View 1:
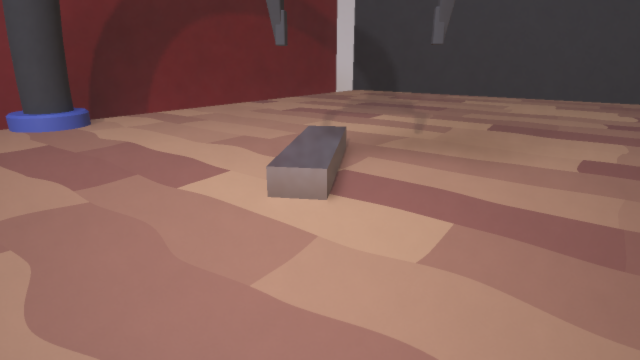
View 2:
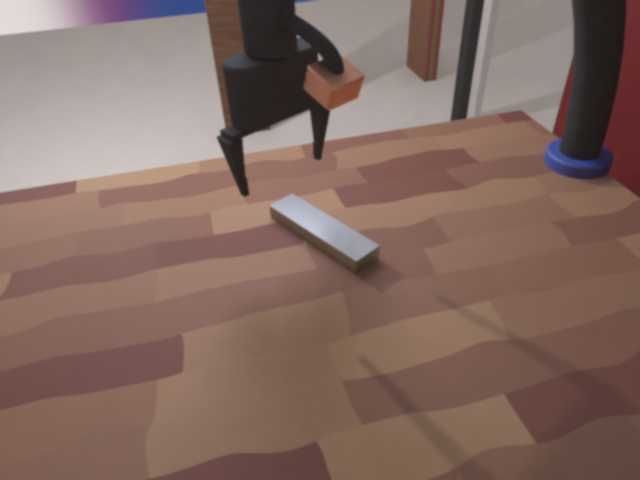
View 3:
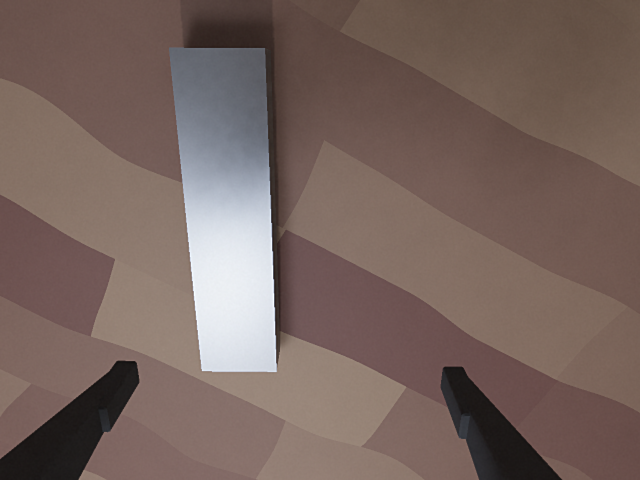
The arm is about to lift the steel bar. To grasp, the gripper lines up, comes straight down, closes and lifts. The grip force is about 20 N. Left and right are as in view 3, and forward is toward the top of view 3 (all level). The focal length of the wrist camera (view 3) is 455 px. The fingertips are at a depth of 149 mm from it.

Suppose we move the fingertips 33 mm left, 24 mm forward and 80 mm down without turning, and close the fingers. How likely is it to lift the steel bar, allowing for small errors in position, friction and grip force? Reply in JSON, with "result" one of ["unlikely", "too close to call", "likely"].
{"result": "likely"}
